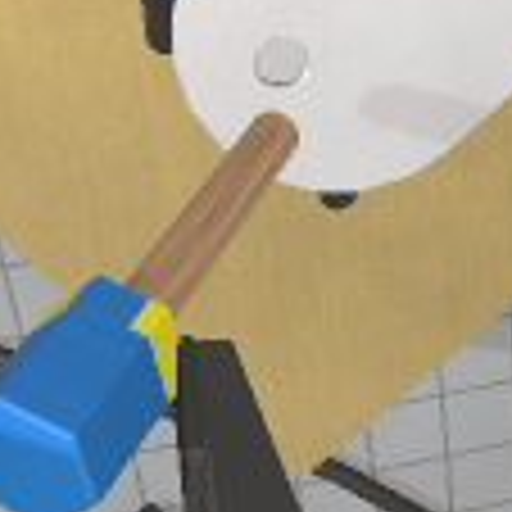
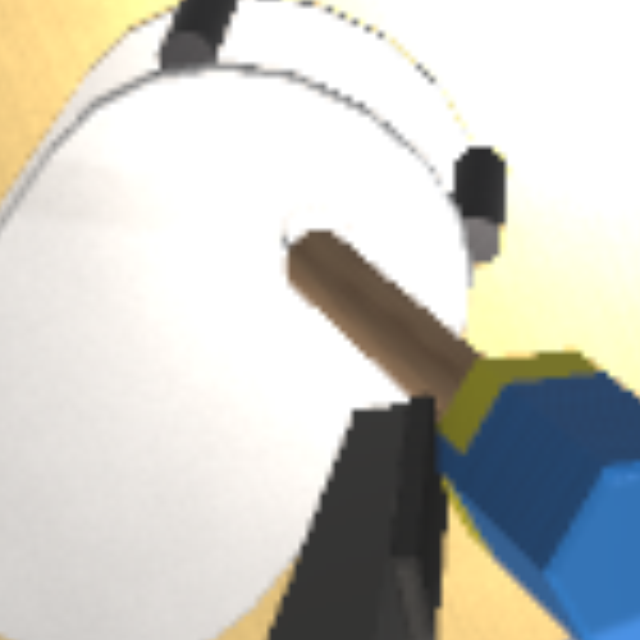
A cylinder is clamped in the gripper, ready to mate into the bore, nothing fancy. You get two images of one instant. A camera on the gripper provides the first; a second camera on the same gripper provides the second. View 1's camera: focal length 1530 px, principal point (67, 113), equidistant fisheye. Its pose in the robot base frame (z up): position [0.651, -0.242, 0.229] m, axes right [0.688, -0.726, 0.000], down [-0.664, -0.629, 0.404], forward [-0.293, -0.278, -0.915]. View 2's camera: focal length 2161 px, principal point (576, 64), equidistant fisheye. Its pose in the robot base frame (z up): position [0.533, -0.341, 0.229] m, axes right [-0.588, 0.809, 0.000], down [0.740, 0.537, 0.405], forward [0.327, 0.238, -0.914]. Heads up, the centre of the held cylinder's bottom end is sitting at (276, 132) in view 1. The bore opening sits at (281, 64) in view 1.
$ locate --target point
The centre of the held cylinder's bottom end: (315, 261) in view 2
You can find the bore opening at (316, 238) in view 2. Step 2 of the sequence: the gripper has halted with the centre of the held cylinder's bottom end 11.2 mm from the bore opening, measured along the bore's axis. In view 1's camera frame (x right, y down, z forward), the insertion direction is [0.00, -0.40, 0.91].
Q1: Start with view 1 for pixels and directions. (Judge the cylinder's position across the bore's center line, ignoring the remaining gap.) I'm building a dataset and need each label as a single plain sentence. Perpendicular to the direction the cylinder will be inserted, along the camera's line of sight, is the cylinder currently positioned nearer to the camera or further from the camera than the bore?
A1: It is positioned further from the camera.
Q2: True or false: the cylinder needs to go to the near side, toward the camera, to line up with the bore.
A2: True
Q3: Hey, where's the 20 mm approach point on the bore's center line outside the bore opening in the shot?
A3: (305, 135)
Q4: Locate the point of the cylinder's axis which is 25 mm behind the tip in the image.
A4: (188, 249)
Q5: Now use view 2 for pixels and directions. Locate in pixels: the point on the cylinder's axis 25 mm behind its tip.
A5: (430, 362)
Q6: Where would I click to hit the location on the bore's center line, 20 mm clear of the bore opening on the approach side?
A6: (290, 358)
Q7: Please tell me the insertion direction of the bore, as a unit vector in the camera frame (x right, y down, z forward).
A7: [0.00, -0.40, 0.91]
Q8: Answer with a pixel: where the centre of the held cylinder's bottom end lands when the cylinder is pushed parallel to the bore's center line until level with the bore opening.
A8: (329, 198)
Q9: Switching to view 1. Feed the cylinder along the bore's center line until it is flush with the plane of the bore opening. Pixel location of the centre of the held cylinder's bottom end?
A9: (264, 93)
